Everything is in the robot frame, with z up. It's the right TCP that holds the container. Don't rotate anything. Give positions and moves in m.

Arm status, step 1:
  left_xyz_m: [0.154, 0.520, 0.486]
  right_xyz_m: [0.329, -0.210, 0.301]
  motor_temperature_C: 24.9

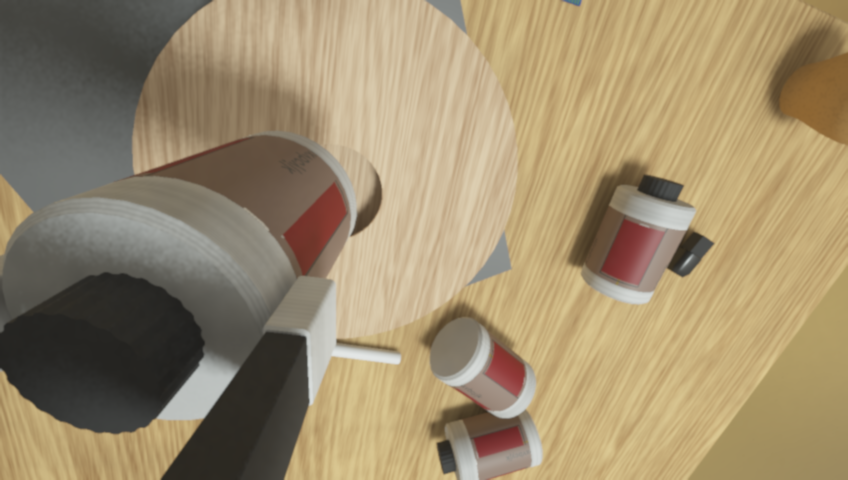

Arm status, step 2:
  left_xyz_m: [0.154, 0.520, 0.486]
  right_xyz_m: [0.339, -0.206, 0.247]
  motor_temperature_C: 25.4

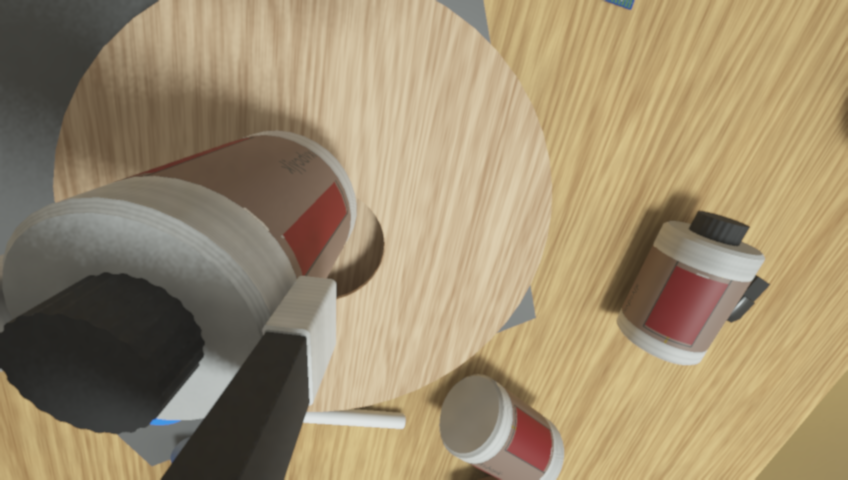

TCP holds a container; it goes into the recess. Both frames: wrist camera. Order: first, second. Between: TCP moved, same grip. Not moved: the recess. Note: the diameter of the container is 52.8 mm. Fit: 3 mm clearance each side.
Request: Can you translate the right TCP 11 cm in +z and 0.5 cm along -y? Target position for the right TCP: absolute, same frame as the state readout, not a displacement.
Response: [0.339, -0.211, 0.357]
